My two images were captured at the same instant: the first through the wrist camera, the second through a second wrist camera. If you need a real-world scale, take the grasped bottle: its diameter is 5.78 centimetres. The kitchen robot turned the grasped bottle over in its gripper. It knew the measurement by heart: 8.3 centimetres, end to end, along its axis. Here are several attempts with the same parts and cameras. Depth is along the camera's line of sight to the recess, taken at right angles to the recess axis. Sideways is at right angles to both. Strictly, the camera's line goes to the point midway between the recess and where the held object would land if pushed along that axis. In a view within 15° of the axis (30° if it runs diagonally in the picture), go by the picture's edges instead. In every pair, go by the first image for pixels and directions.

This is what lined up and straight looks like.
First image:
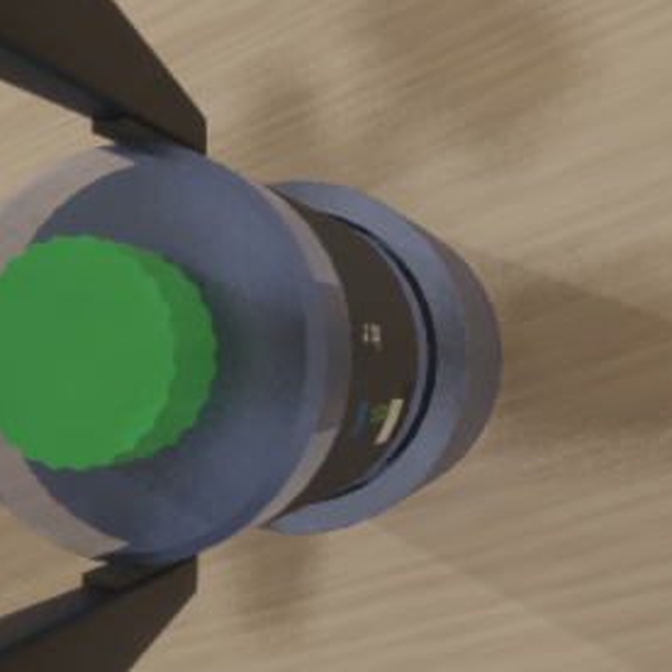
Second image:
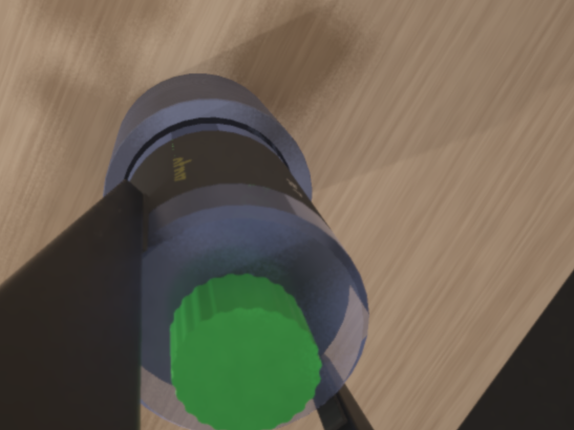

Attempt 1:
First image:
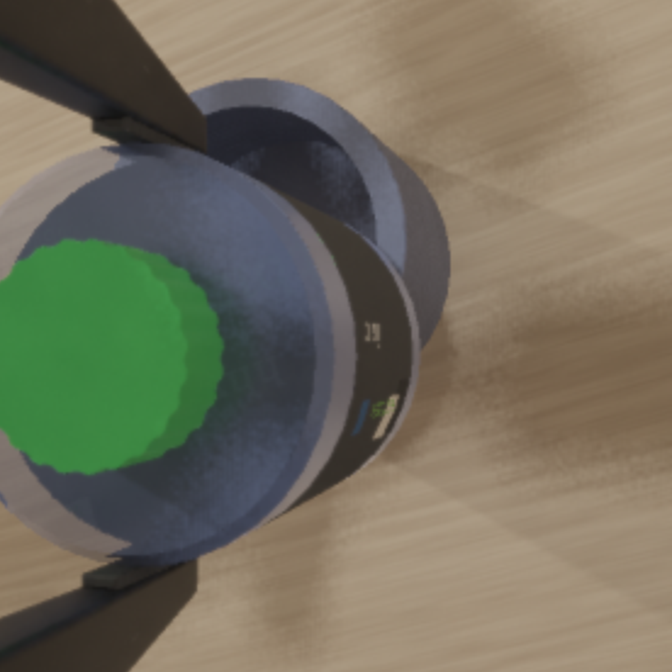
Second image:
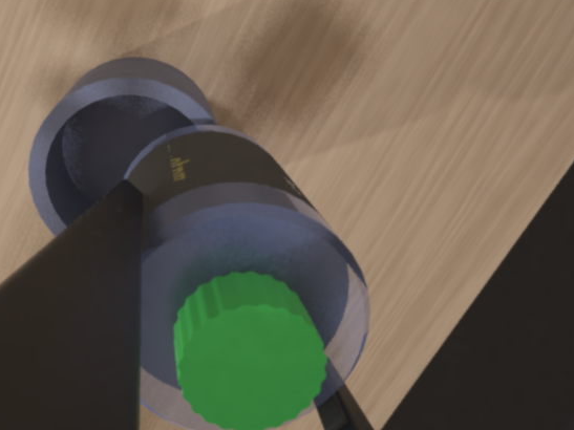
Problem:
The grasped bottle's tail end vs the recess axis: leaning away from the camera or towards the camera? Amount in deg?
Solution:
towards, 2°

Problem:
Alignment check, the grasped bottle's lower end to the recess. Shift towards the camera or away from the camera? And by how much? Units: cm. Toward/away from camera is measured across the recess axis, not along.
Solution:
away, 1.65 cm

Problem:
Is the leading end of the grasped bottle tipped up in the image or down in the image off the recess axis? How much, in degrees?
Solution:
up, 1°

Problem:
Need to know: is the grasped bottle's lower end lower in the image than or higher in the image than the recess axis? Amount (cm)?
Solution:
lower, 2.03 cm

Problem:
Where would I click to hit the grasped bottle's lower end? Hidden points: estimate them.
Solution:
[281, 351]

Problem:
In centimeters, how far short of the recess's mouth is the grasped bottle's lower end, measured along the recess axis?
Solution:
0.92 cm

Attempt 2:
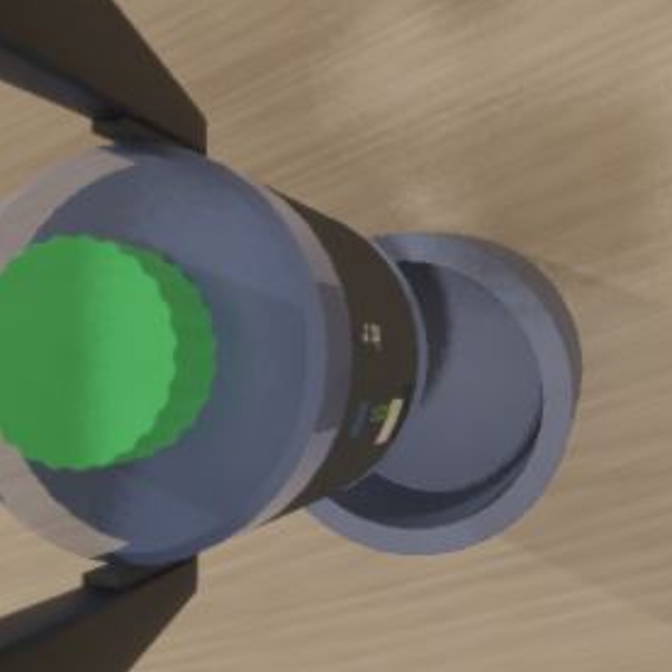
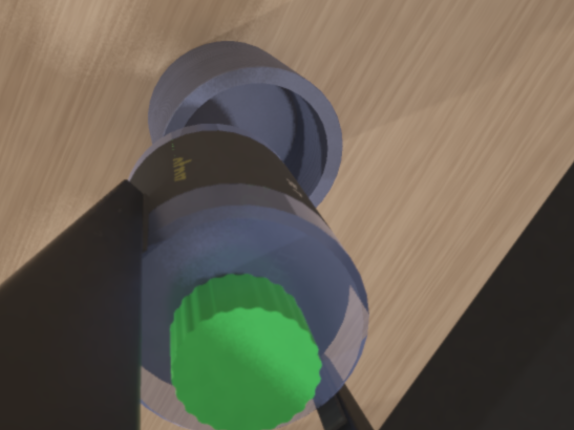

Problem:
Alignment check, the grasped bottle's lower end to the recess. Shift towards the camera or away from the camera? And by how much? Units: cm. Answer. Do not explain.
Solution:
towards, 1.14 cm

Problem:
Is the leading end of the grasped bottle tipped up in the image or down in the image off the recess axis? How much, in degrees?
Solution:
down, 6°

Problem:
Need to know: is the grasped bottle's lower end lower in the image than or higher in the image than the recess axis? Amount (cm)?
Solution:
higher, 1.89 cm

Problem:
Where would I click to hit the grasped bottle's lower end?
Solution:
[289, 357]

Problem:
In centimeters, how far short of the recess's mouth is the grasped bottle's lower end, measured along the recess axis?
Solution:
2.39 cm

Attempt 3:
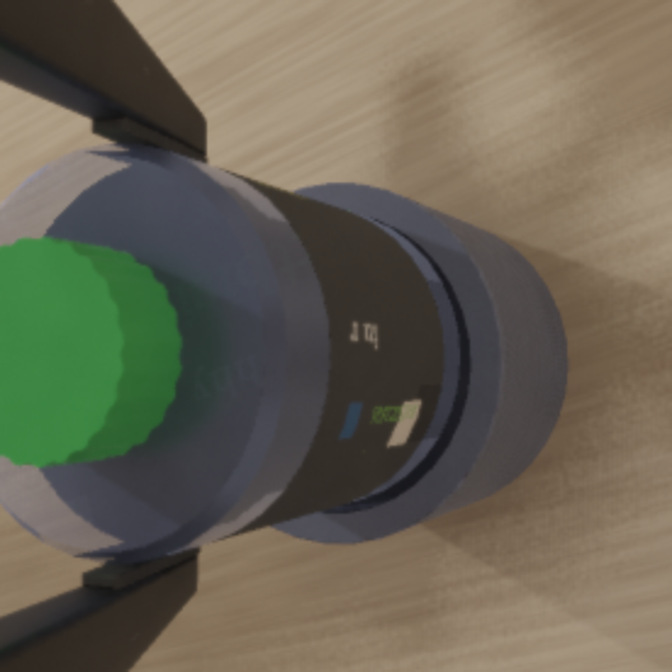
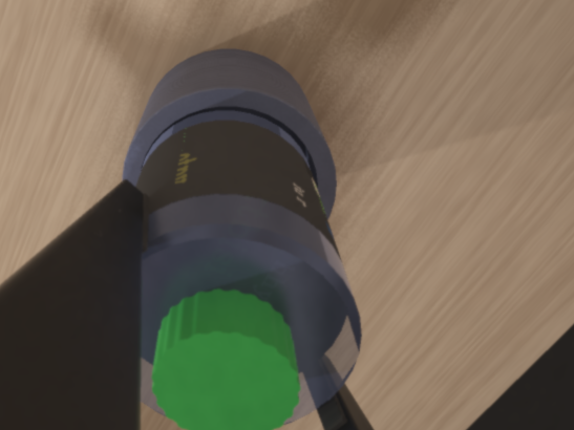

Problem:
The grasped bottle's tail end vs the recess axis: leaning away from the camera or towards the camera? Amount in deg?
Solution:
0°

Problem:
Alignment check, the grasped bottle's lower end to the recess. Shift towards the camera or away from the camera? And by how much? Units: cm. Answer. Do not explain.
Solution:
0.00 cm

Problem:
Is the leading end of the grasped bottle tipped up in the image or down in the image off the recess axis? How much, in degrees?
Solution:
0°

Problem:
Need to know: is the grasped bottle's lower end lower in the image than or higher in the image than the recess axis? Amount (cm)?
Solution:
higher, 0.11 cm

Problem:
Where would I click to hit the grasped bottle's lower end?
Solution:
[325, 357]

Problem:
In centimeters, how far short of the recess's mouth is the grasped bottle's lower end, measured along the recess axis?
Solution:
0.07 cm

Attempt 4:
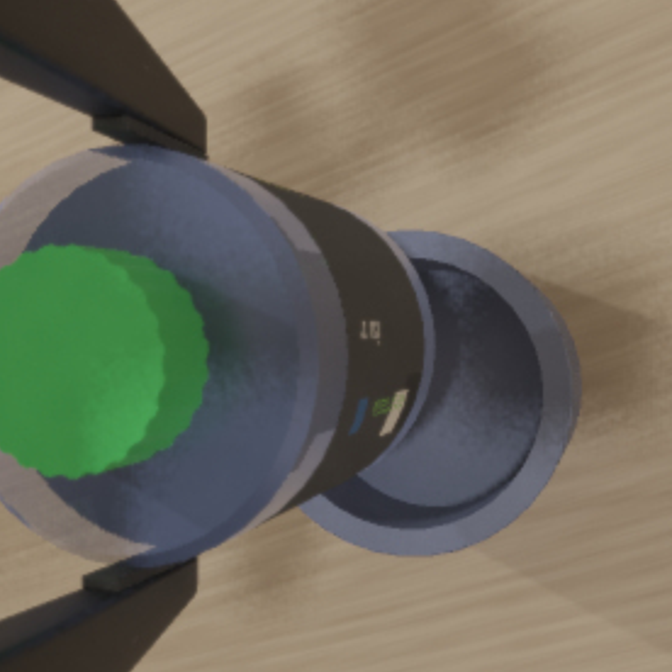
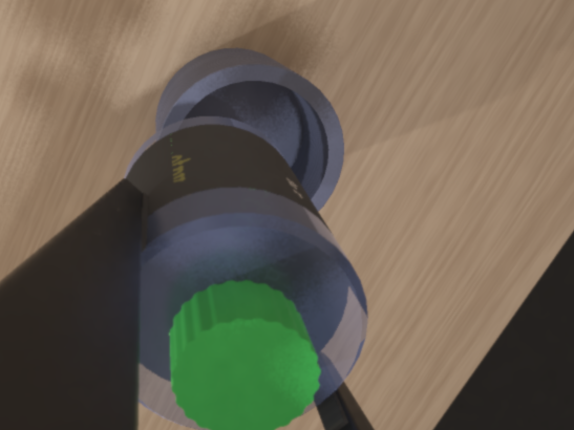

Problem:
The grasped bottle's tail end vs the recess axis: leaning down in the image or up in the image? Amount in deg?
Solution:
down, 2°

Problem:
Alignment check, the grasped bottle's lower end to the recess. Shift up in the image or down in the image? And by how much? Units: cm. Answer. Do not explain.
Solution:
down, 1.07 cm

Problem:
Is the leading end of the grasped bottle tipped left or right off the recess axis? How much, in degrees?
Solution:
right, 3°

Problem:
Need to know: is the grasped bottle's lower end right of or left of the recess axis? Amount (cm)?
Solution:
left, 1.69 cm

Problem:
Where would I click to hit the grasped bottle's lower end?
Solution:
[297, 344]

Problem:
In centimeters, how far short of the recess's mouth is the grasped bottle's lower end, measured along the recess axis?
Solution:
2.47 cm
